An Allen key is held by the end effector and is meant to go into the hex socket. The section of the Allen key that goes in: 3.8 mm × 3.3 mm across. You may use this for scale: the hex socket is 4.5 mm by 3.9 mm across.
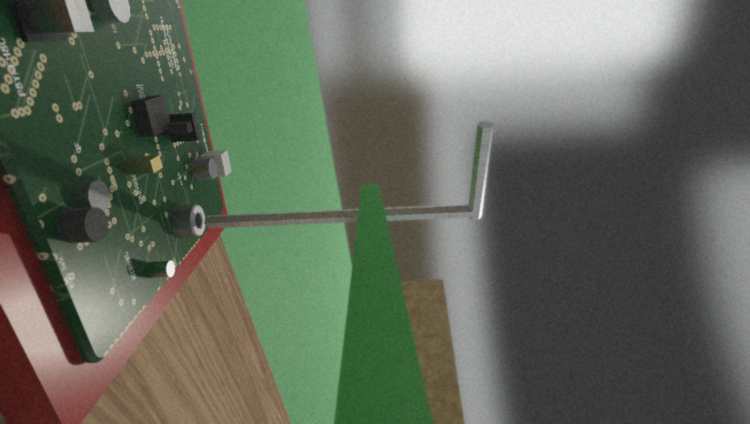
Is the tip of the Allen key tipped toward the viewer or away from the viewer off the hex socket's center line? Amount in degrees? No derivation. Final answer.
away, 1°

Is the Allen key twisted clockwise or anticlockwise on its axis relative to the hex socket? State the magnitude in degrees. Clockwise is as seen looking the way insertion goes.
Hard to tell from this view: somewhere between 5° clockwise and 30° anticlockwise. A closer look or another angle would help.

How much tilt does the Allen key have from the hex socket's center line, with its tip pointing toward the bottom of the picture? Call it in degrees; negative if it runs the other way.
-1

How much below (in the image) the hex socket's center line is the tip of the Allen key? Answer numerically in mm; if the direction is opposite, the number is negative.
0.5

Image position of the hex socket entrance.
(199, 220)

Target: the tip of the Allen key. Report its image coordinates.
(206, 222)

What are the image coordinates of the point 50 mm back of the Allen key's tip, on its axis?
(387, 214)

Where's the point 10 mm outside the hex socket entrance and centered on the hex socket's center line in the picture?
(235, 218)

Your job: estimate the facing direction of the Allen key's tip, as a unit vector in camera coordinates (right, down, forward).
[-1.00, 0.04, 0.04]

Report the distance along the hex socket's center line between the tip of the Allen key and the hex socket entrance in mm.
2.0 mm

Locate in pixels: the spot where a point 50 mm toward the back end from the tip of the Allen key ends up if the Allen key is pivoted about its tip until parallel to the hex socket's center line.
(387, 212)

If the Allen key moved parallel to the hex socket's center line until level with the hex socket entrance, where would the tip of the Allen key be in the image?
(199, 222)
